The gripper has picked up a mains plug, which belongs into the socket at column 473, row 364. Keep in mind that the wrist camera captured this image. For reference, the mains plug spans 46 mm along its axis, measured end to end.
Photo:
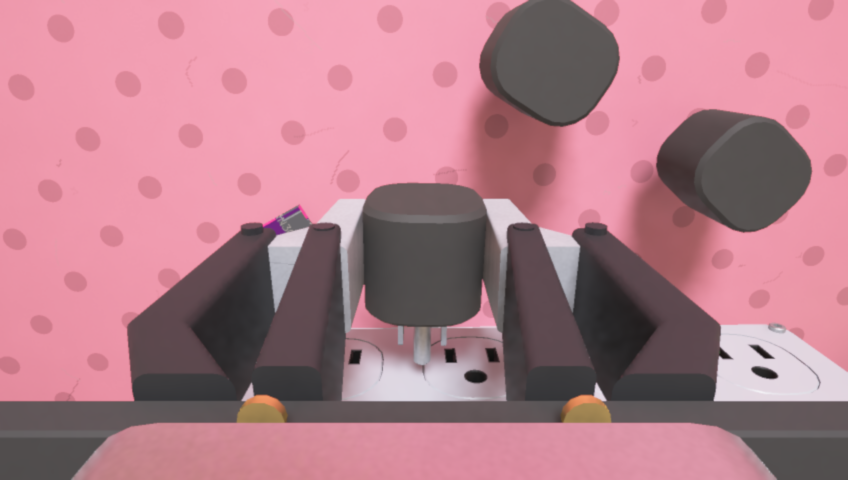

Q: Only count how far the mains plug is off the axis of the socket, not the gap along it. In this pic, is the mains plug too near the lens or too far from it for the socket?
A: Too near

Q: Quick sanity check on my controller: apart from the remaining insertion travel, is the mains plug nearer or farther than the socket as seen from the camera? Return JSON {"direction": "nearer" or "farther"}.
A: {"direction": "nearer"}

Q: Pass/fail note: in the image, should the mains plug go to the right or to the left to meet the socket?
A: To the right
